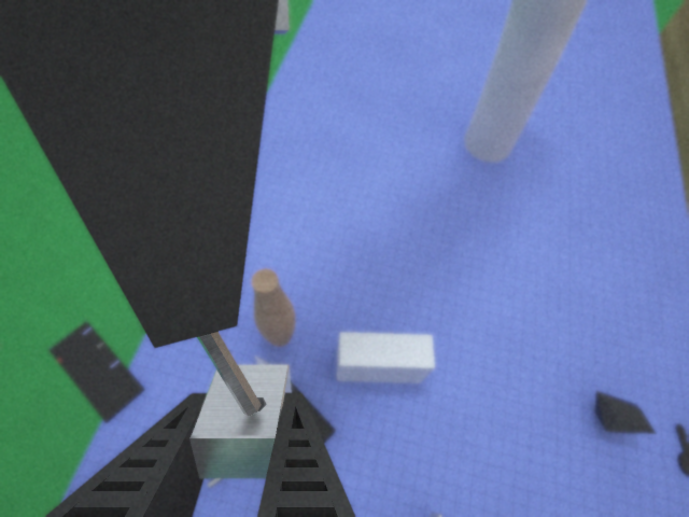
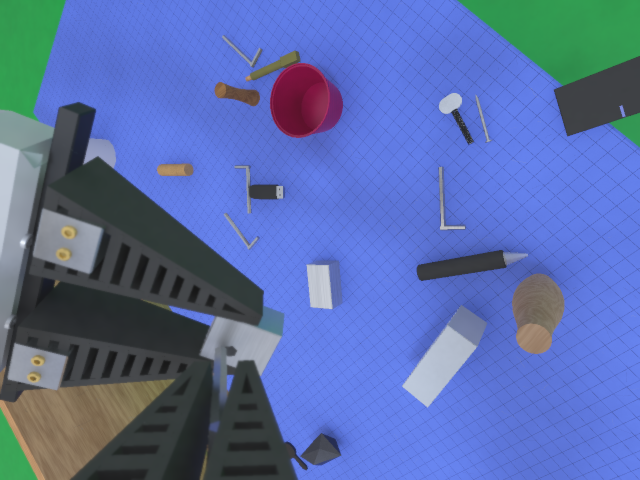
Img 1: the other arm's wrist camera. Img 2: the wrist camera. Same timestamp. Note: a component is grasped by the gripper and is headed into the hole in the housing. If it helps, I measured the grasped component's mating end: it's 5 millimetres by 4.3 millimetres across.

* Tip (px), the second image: (220, 351)
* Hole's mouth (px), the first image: (256, 404)
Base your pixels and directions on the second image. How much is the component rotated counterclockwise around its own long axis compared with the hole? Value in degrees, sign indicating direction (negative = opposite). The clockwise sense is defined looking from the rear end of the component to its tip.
16
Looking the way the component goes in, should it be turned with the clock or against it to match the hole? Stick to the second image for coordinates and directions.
With it
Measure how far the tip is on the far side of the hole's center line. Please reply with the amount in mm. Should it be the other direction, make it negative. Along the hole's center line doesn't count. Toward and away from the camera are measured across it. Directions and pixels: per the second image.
-0.5
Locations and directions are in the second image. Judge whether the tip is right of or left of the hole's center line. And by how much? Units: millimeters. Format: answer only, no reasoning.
Left, 3.5 mm
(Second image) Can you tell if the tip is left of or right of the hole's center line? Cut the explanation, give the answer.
Left
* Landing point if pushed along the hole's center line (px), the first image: (253, 414)
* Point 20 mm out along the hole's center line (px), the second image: (219, 389)
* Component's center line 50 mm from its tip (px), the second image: (218, 423)
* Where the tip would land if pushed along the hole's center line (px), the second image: (221, 348)
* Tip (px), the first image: (252, 409)
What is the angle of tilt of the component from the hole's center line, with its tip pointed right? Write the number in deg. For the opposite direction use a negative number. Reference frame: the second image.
-6
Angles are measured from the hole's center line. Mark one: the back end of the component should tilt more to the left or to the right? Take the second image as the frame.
left
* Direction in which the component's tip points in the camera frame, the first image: [0.35, 0.86, 0.38]
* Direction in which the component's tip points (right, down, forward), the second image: [-0.23, -0.11, 0.97]
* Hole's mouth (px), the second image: (230, 351)
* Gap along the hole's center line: 1.8 mm
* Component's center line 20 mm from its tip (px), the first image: (216, 350)
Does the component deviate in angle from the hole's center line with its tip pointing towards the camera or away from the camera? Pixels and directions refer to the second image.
Away
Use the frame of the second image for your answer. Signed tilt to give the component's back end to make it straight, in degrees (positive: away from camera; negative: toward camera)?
+20°
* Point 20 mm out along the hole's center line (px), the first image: (248, 345)
